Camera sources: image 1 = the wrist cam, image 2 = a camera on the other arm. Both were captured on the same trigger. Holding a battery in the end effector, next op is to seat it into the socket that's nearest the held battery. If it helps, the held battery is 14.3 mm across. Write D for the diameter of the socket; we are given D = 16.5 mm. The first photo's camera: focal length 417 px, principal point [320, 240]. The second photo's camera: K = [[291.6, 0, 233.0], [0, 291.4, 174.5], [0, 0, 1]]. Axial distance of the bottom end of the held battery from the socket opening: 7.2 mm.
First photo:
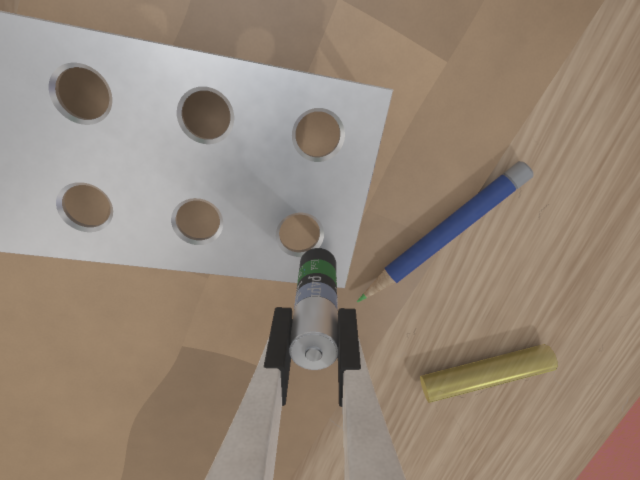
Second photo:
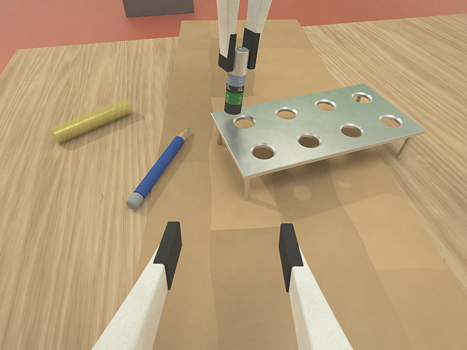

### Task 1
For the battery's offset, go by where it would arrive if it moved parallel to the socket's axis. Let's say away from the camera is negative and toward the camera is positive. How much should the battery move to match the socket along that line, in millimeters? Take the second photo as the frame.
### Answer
+4 mm
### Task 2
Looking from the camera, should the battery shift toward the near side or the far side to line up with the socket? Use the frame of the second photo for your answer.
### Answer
Near side
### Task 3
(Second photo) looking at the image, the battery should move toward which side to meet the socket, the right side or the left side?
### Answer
the right side
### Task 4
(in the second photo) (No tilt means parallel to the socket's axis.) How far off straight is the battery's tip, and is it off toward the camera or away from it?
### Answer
6°, toward the camera
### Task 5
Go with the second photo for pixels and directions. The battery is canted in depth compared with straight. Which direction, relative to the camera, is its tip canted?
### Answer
Toward the camera
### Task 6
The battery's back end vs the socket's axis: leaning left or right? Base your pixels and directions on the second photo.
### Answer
Right
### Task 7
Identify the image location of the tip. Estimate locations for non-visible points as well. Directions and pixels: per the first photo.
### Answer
[318, 263]
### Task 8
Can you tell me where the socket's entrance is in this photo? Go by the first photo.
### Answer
[300, 235]
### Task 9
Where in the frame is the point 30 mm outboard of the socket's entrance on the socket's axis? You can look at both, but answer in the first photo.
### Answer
[306, 271]
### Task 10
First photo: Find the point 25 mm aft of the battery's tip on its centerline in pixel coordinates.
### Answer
[316, 300]
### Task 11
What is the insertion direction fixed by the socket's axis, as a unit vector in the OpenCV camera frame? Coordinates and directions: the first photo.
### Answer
[-0.12, -0.41, 0.90]
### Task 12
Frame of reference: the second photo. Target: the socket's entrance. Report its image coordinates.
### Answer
[244, 121]
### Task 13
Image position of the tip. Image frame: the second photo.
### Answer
[232, 111]
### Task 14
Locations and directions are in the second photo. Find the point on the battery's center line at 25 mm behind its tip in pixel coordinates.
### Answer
[235, 82]
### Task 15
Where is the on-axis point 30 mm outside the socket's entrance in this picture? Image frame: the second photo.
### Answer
[246, 89]
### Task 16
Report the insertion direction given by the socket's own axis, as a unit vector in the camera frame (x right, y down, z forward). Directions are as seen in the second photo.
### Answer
[-0.01, 0.69, 0.72]
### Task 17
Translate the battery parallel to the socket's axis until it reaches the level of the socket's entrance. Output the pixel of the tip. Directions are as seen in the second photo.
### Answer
[232, 118]
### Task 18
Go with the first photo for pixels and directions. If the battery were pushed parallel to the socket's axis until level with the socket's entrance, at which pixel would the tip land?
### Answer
[316, 255]
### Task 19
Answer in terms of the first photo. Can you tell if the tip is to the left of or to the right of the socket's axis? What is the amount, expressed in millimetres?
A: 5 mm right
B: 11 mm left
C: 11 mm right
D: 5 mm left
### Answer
A
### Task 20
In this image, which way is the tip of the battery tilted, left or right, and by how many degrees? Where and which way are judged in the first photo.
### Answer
Right, 8 degrees
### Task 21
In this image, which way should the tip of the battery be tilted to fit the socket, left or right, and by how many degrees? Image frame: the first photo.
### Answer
Left, 8 degrees
